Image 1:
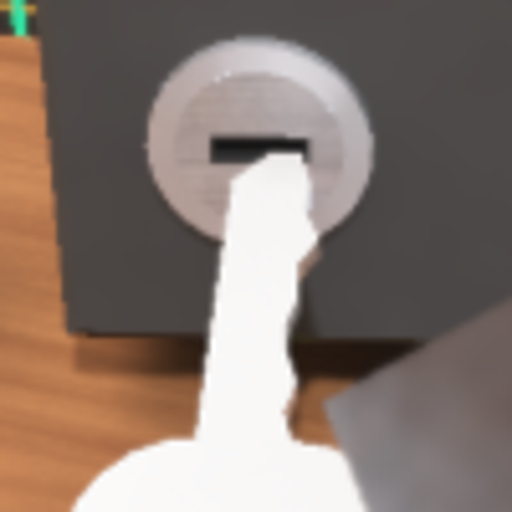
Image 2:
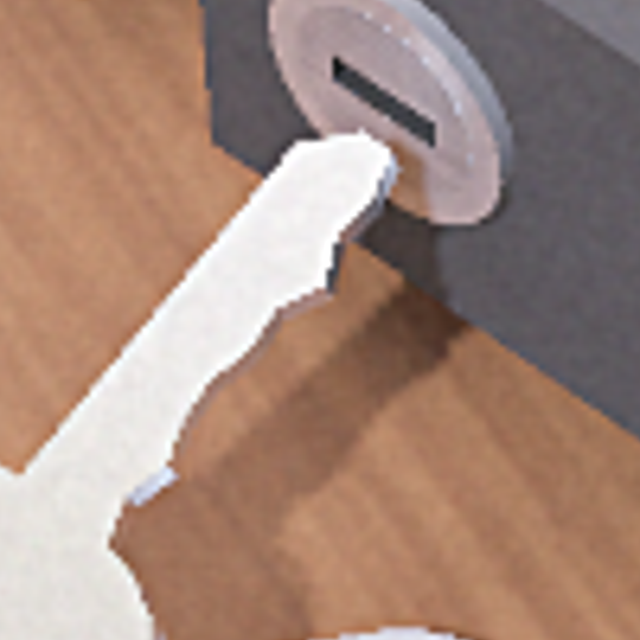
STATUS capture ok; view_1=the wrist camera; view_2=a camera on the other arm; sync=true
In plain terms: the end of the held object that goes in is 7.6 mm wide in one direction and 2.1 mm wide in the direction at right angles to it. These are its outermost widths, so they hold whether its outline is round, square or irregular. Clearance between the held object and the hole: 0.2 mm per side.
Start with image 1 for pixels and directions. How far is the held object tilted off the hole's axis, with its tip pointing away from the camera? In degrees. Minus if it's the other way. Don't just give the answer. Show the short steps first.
If it were straight, the held object would be seen about 28° from end-on
It's seen about 48° from end-on
Its rear end leans 48 - 28 = 20° away from the camera, so its tip points towards the camera
=> -20

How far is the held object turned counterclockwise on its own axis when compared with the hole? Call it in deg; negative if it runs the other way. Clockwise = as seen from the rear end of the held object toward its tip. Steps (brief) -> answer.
Across its tip, its midline runs from (272, 162) to (301, 164)
Matched to the hole, that would run from (272, 162) to (301, 164)
So it's rolled about 0°
=> 0

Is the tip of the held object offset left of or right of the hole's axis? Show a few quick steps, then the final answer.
Tip at (287, 163), hole at (259, 149)
Gap along the axis ≈ 3.2 mm
Pushed straight in, it lands at (290, 144)
Its miss has a component of 29.4 px right
Scale that way ≈ 12.58 px/mm
Offset = 29.4 / 12.58 = 2.3 mm
=> right
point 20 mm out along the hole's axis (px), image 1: (235, 278)
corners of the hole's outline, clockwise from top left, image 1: (209, 135), (308, 137), (309, 164), (210, 162)
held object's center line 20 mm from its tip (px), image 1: (261, 363)
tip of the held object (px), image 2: (380, 149)
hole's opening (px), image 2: (383, 101)
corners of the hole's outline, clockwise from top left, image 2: (332, 53), (435, 123), (435, 149), (333, 80)
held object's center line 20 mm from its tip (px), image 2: (163, 411)
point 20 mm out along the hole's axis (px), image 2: (156, 311)
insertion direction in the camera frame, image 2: [0.63, -0.68, 0.38]
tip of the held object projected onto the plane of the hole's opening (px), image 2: (415, 117)
